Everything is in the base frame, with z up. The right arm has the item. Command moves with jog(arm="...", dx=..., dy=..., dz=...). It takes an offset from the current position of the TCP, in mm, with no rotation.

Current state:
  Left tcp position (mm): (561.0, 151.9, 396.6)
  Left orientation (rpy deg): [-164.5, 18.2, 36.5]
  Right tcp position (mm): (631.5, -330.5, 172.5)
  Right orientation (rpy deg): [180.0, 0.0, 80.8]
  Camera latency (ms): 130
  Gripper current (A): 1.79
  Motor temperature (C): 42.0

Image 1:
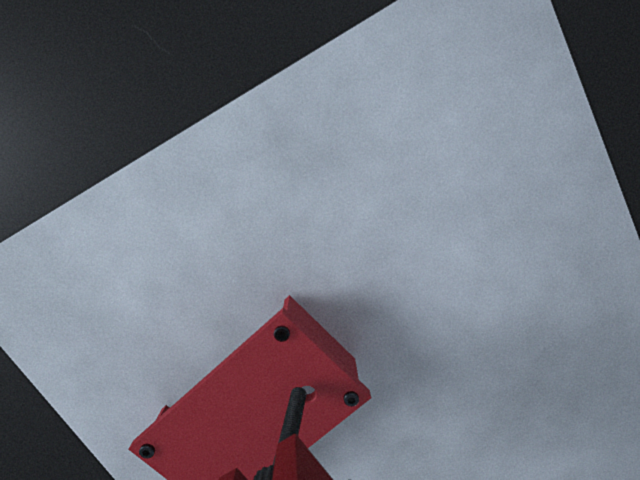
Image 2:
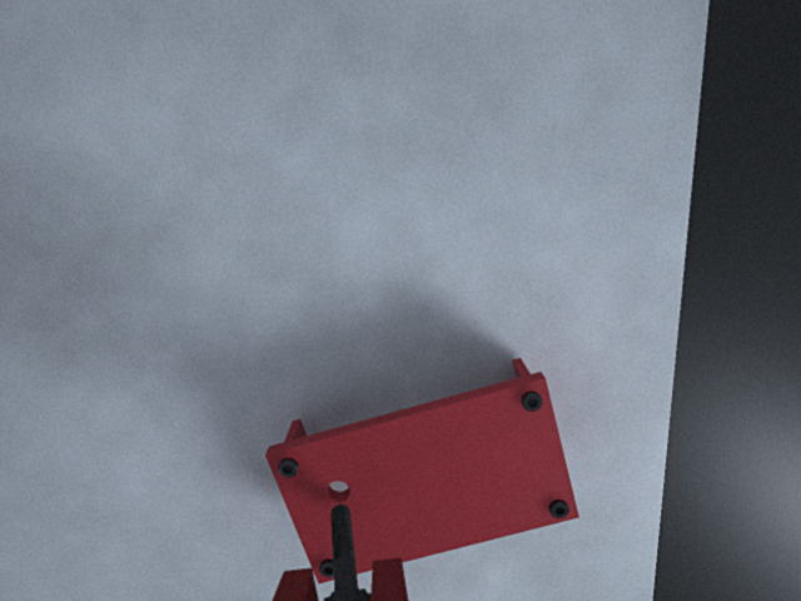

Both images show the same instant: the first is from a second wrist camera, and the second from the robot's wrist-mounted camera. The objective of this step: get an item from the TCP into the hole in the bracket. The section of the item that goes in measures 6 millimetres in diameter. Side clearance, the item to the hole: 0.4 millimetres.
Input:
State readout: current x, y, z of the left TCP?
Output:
(561.0, 151.9, 396.6)
